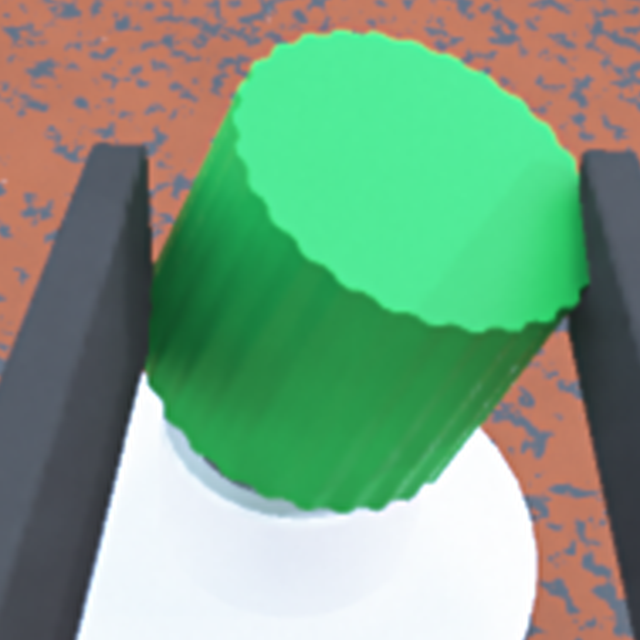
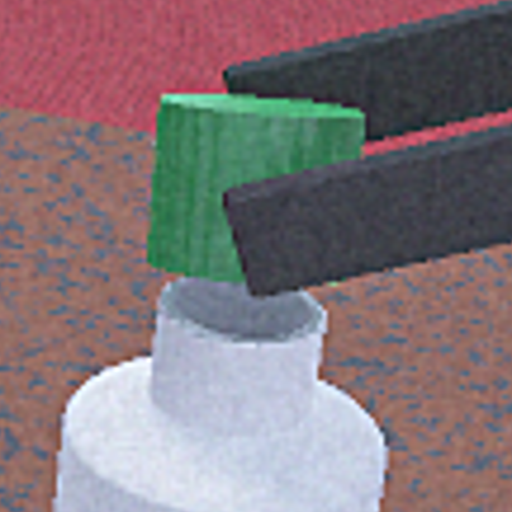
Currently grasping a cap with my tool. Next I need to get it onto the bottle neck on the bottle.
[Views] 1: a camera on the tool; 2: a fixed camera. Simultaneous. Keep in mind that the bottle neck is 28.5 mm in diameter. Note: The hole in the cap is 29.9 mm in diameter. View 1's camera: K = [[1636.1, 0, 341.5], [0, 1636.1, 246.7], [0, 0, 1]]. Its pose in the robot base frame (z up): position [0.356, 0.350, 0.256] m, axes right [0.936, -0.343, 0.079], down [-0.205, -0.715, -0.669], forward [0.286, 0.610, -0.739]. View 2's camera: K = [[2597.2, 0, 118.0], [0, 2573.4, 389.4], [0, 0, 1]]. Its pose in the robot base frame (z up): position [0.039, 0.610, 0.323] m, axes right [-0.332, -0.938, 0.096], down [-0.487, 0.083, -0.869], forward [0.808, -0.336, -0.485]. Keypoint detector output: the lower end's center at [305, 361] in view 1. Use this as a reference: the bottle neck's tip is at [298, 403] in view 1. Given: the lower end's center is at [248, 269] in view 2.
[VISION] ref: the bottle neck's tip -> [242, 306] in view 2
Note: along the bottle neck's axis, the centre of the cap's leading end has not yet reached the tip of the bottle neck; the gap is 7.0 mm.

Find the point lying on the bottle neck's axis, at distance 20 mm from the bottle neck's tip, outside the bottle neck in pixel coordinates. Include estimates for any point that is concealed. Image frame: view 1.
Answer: [310, 273]
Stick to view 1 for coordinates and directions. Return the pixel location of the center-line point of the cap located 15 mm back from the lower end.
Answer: [364, 265]
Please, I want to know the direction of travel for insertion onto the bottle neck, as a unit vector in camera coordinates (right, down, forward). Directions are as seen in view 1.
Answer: [-0.08, 0.67, 0.74]
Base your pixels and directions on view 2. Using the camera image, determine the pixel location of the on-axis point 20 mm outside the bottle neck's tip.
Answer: [257, 200]
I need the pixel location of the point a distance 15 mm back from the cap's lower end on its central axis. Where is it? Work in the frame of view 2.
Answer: [255, 181]
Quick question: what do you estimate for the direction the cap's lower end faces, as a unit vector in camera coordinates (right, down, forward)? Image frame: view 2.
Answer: [-0.07, 0.98, 0.20]
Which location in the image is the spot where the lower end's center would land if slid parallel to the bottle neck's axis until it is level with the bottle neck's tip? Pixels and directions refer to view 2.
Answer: [243, 305]
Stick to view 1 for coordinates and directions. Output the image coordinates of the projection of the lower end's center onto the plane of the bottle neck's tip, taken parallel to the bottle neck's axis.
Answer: [300, 404]
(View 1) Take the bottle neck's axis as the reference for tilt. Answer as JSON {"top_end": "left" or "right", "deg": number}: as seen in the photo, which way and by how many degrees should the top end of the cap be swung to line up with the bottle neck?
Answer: {"top_end": "left", "deg": 17.6}
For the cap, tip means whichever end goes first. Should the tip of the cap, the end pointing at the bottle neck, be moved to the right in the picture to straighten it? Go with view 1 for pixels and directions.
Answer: Yes
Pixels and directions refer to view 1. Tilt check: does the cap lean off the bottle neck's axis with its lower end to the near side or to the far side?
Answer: near side
